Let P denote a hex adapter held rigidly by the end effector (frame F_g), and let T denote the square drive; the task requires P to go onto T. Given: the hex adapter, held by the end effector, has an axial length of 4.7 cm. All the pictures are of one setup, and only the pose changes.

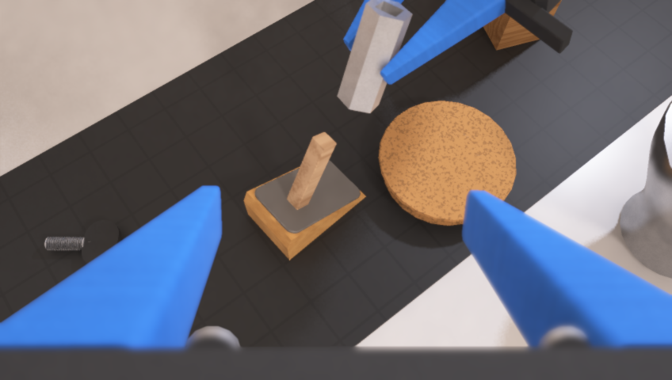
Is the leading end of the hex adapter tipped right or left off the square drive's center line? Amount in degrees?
right, 5°
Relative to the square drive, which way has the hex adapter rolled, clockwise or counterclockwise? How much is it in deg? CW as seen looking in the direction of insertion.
counterclockwise, 16°
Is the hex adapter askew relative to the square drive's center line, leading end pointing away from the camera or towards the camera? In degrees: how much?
towards, 3°
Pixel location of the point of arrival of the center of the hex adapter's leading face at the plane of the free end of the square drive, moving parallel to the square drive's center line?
(337, 145)

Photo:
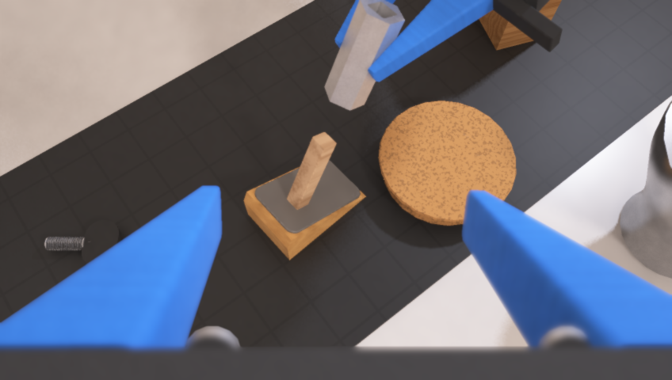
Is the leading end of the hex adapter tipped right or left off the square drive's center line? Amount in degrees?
0°
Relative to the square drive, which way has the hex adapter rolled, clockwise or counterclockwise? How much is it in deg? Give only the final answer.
0°
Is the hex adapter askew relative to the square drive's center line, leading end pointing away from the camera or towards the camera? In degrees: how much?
0°
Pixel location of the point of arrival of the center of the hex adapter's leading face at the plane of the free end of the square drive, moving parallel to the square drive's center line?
(324, 140)

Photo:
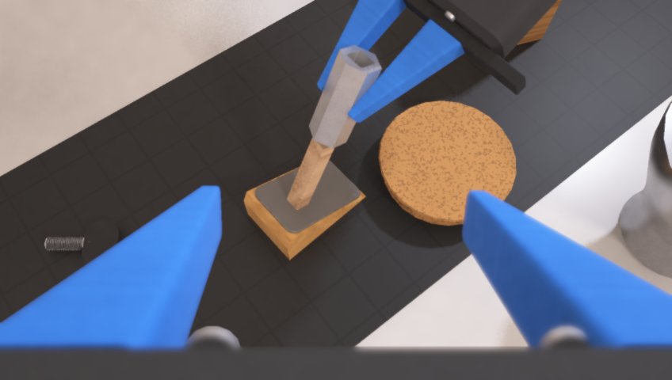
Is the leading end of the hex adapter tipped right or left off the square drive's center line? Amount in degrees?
0°
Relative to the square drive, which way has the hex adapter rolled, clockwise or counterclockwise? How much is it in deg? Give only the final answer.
0°
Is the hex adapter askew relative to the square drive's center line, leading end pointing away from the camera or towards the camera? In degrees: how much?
0°
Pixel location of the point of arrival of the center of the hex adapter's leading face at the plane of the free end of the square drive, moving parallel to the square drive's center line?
(324, 140)

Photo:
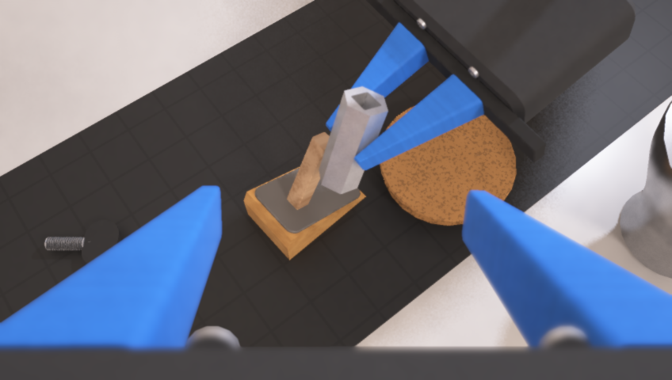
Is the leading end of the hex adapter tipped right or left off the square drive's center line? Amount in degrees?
right, 5°
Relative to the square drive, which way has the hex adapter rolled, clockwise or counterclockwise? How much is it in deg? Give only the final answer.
clockwise, 9°
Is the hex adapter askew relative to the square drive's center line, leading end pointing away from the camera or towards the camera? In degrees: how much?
towards, 1°
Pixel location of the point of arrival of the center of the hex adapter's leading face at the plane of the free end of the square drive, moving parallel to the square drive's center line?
(337, 180)
